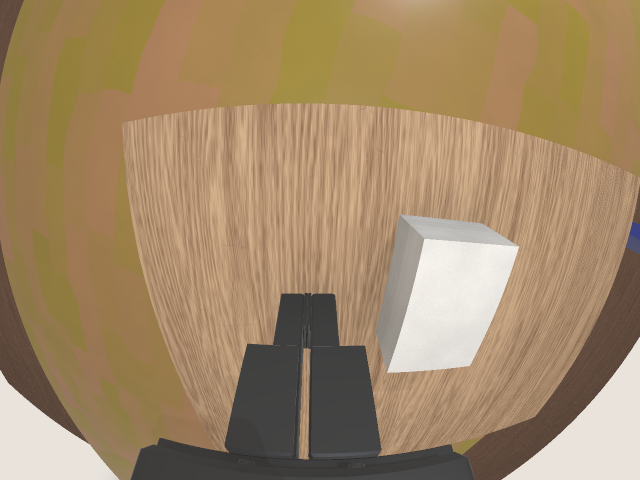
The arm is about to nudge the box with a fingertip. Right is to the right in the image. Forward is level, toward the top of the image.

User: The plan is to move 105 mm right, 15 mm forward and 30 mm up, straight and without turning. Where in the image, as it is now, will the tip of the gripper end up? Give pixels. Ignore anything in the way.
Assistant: (501, 301)

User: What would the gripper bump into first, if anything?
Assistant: The box

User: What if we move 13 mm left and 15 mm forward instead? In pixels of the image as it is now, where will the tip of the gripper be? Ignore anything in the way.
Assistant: (283, 282)

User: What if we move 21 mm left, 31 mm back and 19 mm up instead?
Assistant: (272, 364)

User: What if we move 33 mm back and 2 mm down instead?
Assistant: (309, 344)
